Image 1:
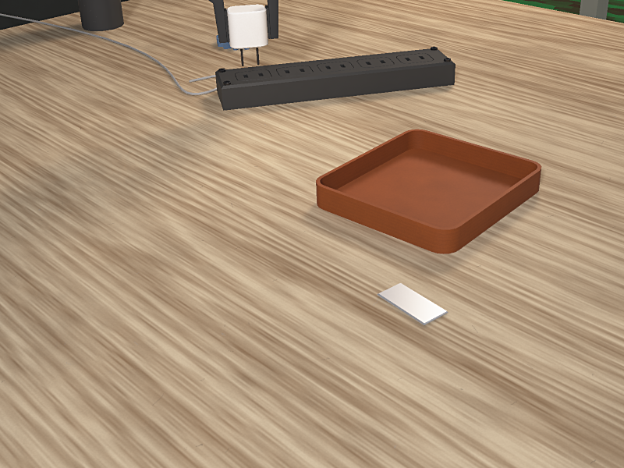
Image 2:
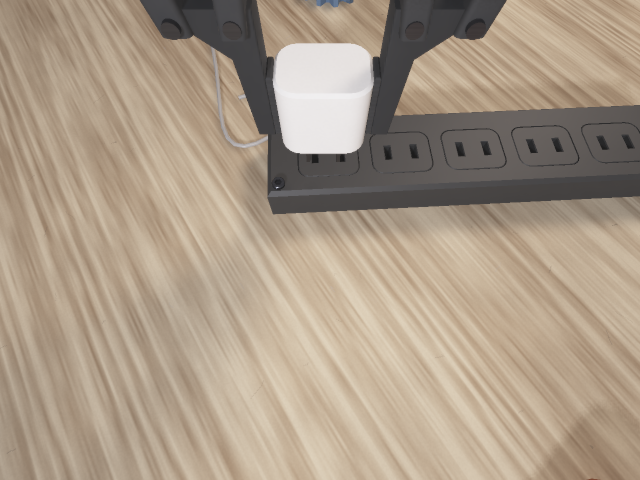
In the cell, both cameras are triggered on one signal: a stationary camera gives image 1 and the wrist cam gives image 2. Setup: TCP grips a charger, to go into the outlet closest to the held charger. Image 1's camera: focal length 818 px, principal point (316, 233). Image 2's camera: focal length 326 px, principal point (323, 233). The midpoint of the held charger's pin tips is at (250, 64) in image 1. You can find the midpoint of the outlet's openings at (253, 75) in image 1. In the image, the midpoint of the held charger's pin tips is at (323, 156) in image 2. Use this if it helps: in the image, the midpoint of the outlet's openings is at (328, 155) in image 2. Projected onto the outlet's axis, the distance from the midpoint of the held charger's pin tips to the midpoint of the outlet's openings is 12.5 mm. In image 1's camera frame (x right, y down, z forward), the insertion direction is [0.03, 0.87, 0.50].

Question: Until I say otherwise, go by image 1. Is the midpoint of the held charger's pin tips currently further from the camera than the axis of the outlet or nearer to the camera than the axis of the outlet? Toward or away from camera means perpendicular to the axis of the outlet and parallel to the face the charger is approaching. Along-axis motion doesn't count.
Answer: nearer

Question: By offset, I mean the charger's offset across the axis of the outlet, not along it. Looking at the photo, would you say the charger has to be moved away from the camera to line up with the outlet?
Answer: Yes

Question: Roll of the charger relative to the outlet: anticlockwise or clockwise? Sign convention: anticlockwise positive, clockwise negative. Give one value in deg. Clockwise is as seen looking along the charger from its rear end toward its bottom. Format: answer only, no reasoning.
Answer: -3

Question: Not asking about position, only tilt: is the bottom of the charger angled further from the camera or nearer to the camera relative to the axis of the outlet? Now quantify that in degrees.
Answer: 0 degrees

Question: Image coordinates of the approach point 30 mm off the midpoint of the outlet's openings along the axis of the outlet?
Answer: (250, 39)

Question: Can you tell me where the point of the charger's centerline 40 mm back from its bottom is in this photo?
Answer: (246, 15)

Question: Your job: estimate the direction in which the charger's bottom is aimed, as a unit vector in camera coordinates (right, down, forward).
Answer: [0.03, 0.87, 0.50]

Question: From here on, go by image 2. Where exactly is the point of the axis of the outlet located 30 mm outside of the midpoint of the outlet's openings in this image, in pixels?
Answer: (329, 109)

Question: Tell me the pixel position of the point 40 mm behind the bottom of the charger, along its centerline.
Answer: (323, 82)

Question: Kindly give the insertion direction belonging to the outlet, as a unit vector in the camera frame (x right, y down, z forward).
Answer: [0.00, 0.38, 0.93]

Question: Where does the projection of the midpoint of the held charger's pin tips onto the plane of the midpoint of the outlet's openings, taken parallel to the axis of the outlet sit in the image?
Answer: (323, 172)

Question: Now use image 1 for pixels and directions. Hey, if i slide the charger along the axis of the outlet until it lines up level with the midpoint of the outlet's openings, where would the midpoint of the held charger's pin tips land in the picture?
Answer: (251, 79)

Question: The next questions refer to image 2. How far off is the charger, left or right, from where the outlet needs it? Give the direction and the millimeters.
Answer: 2.2 mm left

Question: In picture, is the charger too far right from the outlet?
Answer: No
